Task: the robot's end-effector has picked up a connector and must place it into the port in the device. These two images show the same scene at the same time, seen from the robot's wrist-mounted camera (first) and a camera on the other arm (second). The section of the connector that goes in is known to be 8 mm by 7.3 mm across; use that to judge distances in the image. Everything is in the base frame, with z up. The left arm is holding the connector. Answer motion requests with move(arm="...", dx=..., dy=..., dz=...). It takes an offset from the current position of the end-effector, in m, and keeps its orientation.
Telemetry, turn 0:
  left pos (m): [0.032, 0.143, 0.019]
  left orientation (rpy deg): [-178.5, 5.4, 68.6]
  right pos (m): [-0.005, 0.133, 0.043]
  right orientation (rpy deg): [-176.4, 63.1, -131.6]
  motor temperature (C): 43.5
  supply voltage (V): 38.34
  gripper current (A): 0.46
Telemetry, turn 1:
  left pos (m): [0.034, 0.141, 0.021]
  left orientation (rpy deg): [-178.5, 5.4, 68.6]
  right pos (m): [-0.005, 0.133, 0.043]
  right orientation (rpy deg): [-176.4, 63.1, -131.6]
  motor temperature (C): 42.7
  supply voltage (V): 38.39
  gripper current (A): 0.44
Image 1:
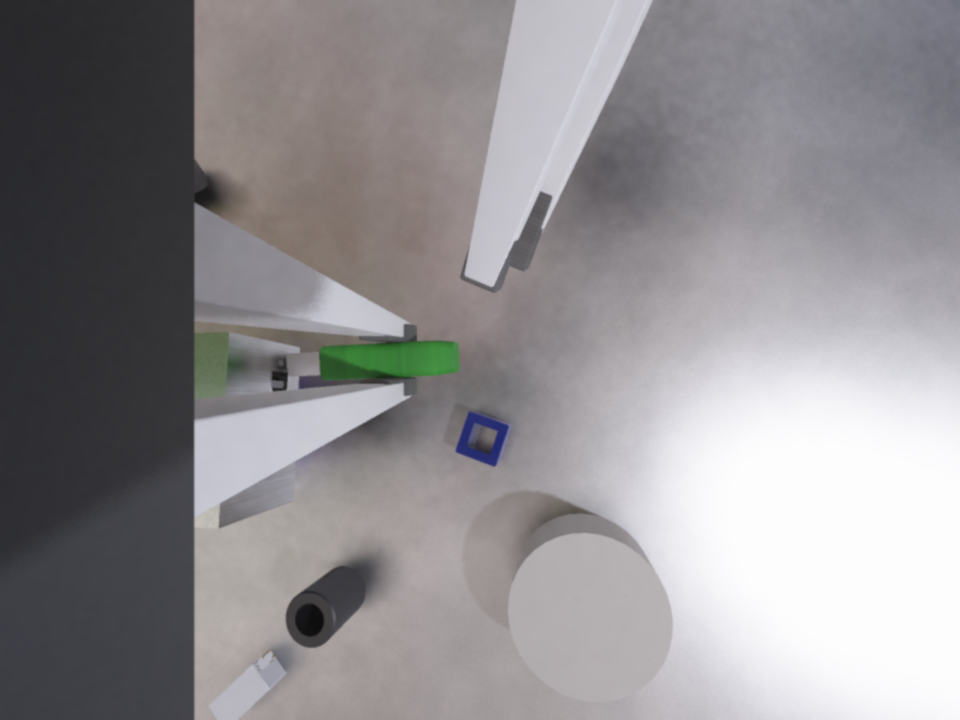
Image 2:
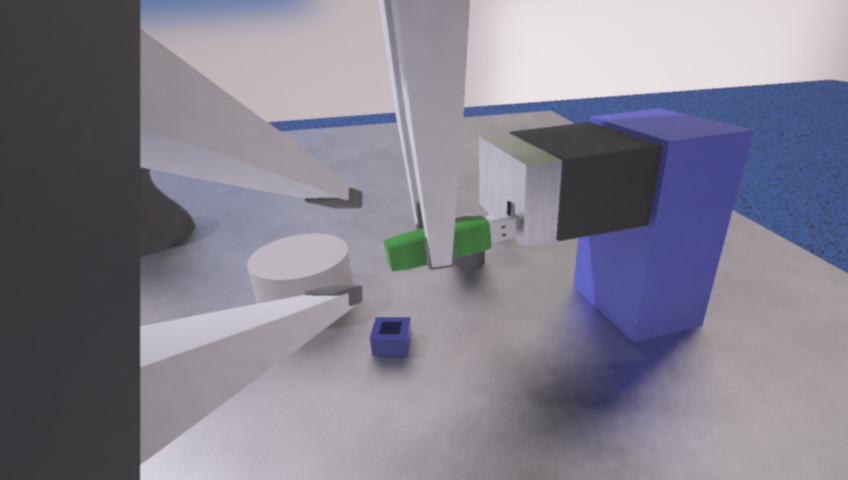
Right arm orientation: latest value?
[-176.4, 63.1, -131.6]
